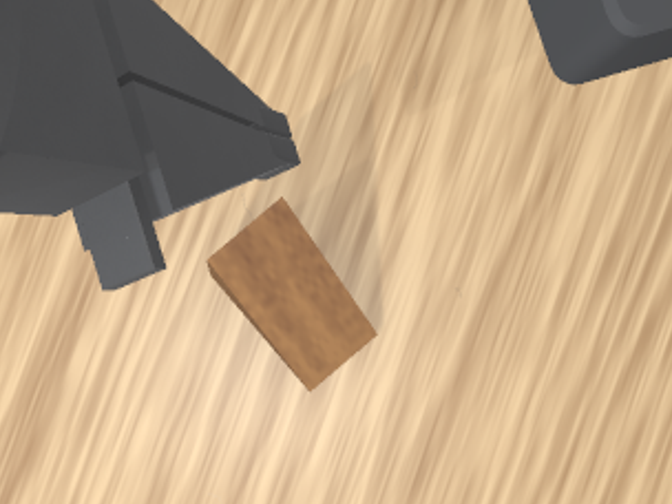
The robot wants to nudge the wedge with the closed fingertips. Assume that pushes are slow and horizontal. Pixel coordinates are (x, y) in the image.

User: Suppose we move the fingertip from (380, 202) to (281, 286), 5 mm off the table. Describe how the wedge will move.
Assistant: It slides along with almost no turn.
